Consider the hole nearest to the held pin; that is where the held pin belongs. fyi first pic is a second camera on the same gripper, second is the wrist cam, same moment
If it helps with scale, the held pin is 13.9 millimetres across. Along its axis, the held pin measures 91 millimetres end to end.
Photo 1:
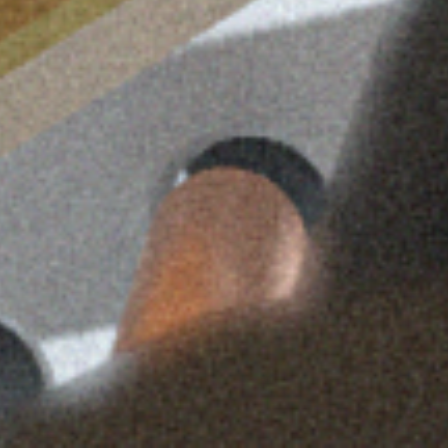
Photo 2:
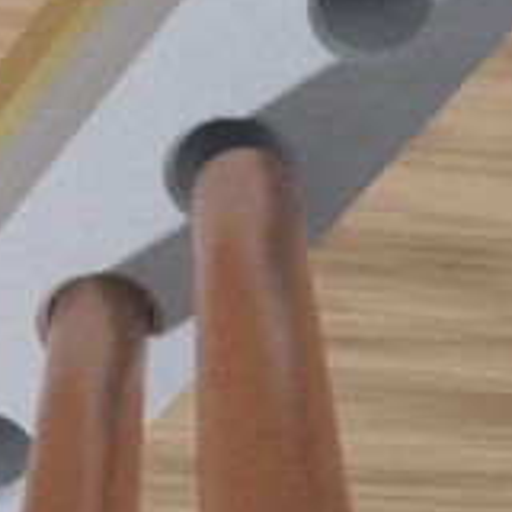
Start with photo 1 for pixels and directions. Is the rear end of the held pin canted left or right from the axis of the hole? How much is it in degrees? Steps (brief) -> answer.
Tip at [228, 244]
10 mm back along its center line: [217, 294]
If it were straight, that would be at [217, 294]
The difference has a component of 0.0 px left
At about 12.32 px/mm, that's 0.0 / 12.32 = 0.0 mm
Its rear end leans asin(0.0 / 10) = 0° that way
Final answer: 0 deg
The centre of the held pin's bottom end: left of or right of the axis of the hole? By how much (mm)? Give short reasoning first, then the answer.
Tip at [228, 244], hole at [250, 228]
Gap along the axis ≈ 4.9 mm
Pushed straight in, it lands at [232, 221]
Its miss has a component of 18.7 px left
Scale that way ≈ 11.18 px/mm
Offset = 18.7 / 11.18 = 1.7 mm
Final answer: 1.7 mm left
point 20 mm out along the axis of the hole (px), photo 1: [232, 331]
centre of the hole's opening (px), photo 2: [230, 172]
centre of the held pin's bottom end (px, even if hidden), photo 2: [244, 190]
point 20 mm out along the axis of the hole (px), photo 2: [236, 254]
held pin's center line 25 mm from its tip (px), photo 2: [255, 303]
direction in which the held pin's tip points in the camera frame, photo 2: [-0.08, -0.46, 0.89]
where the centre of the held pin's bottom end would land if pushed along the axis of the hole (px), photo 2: [243, 171]
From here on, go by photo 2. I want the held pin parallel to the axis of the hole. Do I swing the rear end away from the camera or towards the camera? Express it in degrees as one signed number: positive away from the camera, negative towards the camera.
0
